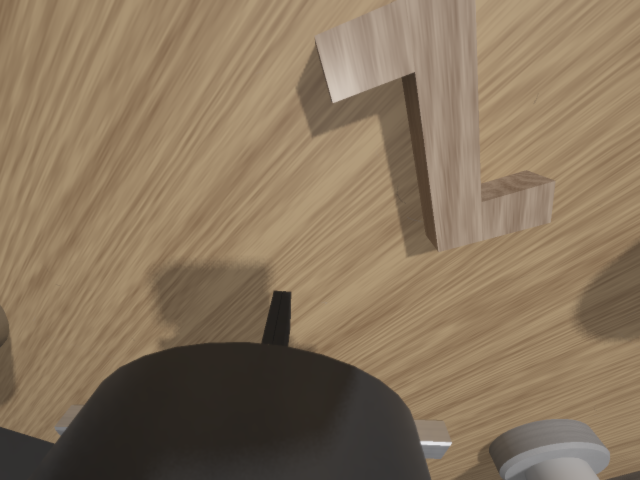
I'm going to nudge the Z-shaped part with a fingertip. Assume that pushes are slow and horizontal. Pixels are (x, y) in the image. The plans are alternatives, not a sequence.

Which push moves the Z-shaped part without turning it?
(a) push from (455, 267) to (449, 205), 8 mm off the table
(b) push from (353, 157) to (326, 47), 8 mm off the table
(a)

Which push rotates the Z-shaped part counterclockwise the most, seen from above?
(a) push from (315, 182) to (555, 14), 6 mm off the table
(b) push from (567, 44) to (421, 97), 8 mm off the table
(b)
